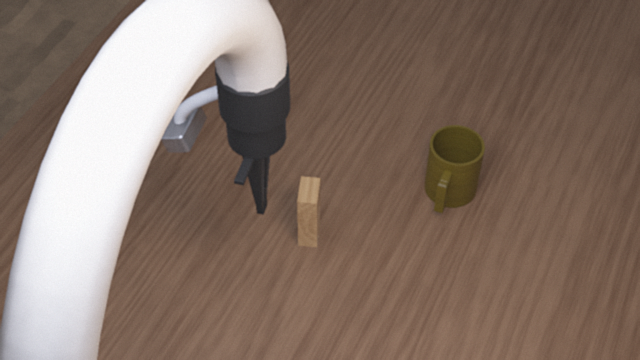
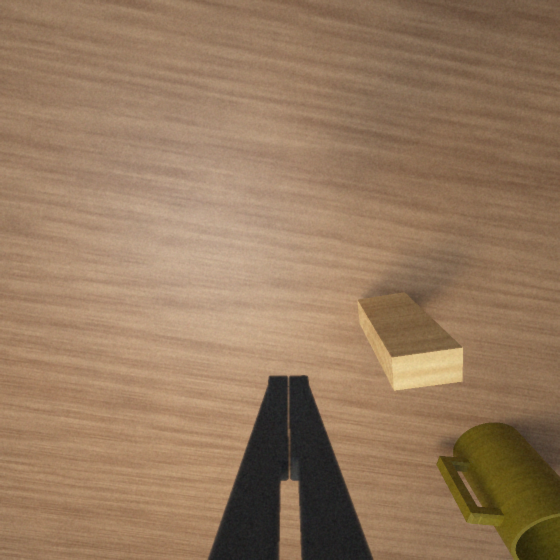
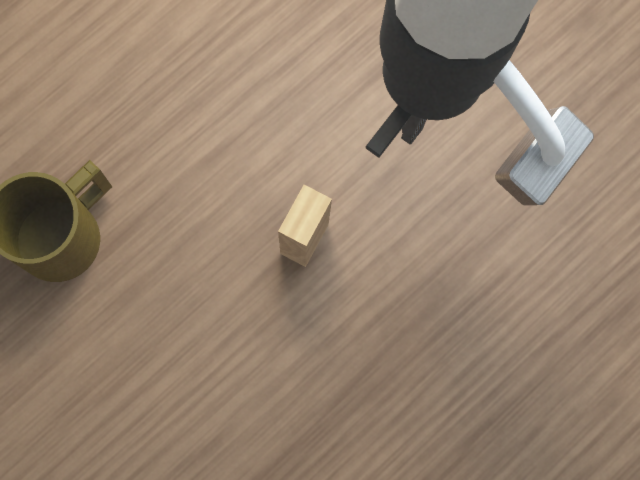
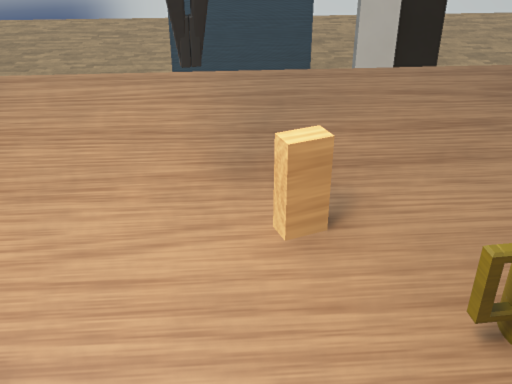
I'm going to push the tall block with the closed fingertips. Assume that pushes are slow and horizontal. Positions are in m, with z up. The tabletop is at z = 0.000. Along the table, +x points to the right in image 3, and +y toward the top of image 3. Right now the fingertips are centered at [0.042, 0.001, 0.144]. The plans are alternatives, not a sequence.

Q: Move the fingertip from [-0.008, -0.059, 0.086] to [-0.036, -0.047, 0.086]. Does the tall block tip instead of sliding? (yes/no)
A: yes

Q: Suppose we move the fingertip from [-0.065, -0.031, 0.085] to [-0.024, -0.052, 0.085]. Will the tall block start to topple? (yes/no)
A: yes
